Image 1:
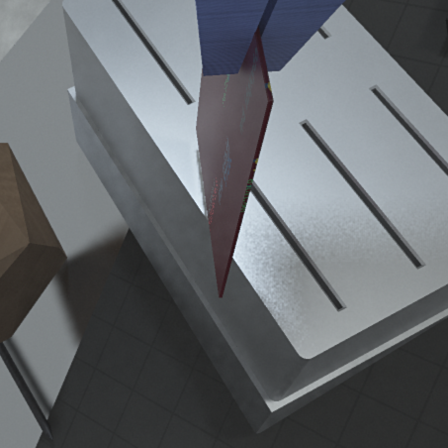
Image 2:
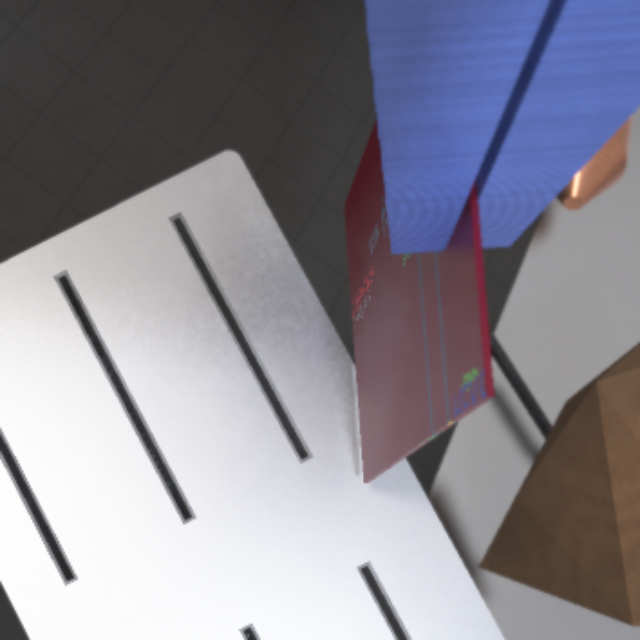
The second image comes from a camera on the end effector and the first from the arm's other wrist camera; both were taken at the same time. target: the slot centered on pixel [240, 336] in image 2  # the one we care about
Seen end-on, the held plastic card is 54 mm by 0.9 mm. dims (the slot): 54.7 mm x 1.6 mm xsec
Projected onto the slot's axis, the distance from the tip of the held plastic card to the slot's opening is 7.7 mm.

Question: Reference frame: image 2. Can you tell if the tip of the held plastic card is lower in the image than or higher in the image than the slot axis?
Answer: lower
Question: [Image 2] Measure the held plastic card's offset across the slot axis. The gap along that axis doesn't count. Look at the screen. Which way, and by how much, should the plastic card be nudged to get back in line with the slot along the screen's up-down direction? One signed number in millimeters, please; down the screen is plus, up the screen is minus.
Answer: -3 mm
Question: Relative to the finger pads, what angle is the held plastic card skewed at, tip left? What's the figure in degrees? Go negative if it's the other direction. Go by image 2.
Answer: +2
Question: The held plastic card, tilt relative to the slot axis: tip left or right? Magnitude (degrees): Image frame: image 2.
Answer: 0°
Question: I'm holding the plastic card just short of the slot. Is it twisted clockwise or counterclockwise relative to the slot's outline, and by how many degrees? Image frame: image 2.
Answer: Clockwise, 24 degrees.
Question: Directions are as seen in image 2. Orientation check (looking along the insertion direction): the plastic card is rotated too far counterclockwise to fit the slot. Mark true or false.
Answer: False
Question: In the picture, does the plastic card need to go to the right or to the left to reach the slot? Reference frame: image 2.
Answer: It needs to go to the left.
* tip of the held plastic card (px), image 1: [208, 208]
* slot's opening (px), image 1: [283, 228]
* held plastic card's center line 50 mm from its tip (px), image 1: [225, 100]
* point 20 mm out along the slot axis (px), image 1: [296, 194]
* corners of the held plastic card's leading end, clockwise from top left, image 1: [196, 132], [199, 132], [221, 293], [218, 293]
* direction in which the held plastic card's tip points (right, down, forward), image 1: [0.09, 0.44, 0.90]
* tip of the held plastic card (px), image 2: [355, 342]
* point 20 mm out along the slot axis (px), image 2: [244, 308]
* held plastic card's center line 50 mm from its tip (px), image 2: [407, 259]
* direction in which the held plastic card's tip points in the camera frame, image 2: [0.00, 0.10, 1.00]
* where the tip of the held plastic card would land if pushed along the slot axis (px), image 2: [350, 352]
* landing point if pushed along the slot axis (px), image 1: [206, 220]
